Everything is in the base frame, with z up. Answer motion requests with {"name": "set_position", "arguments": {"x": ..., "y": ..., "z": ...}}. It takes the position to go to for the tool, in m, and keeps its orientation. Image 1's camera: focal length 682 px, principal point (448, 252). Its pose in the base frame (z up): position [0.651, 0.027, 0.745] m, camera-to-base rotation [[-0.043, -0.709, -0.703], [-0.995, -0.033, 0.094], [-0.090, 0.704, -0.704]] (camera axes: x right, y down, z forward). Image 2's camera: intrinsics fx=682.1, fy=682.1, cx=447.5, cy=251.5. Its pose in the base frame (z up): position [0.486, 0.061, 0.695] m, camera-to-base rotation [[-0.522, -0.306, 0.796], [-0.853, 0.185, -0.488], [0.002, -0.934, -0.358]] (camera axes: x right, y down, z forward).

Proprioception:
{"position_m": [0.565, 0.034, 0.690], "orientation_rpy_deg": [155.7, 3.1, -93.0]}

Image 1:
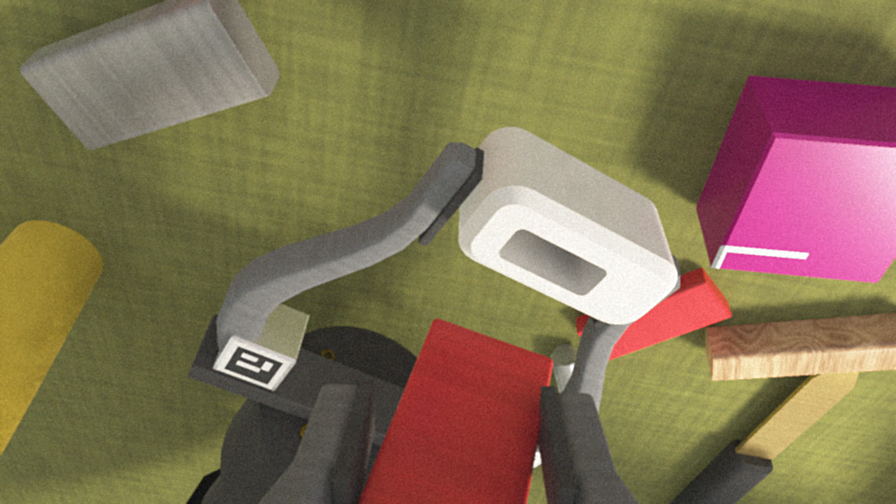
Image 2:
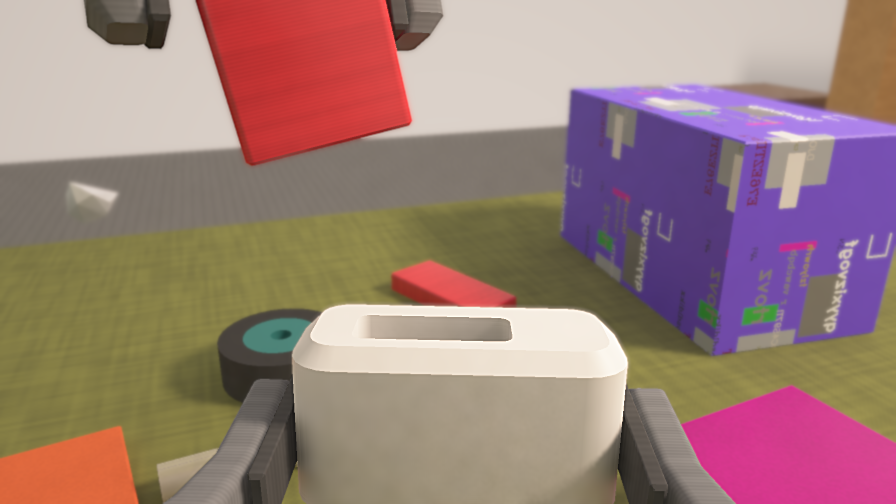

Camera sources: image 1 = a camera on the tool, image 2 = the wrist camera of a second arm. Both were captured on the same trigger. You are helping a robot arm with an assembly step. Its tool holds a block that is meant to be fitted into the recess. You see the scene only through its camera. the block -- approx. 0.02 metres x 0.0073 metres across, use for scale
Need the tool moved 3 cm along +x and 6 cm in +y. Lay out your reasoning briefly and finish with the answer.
Now at [0.565, 0.034, 0.690]
Move by [0.030, 0.060, 0.000]
x: 0.565 + 0.030 = 0.595
y: 0.034 + 0.060 = 0.094
z: 0.690 + 0.000 = 0.690
Final answer: {"name": "set_position", "arguments": {"x": 0.595, "y": 0.094, "z": 0.690}}
